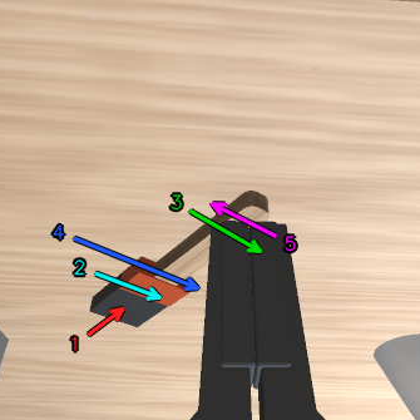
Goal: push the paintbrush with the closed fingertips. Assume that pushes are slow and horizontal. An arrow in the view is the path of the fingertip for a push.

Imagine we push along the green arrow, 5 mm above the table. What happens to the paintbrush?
It slides, and turns clockwise by about 30° (seen from above).
